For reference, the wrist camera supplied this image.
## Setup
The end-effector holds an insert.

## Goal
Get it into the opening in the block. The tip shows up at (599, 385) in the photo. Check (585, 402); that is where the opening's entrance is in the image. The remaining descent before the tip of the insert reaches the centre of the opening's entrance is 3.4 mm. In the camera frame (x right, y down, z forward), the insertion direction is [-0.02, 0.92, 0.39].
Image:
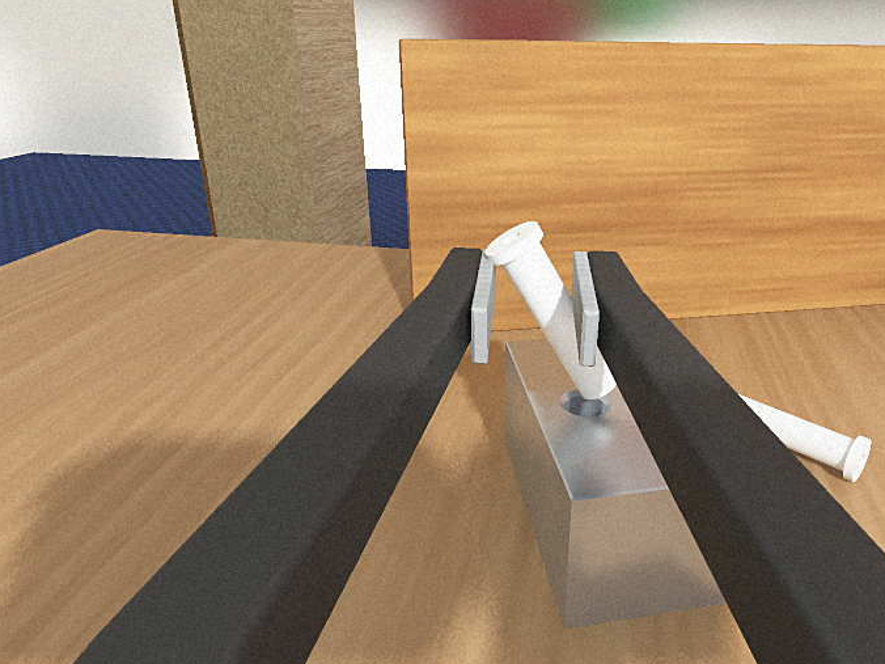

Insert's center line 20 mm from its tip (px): (549, 302)
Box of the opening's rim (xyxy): [564, 391, 606, 413]
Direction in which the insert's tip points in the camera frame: [0.49, 0.79, 0.37]
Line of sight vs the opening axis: 59.1°
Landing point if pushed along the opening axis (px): (598, 401)
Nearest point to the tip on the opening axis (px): (586, 386)
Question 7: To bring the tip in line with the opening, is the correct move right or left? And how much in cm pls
Left, 0.24 cm
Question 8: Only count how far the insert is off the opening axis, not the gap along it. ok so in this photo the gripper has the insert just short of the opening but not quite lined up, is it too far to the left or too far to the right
too far to the right
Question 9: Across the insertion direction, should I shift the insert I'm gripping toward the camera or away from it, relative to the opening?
I should shift it toward the camera.
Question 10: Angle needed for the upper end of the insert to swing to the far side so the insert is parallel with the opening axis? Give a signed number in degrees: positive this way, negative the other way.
6.4
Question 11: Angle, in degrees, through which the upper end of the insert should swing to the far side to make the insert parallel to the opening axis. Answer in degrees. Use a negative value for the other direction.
6.4
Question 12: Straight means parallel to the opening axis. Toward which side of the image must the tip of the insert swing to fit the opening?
Left
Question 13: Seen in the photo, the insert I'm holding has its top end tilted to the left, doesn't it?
Yes
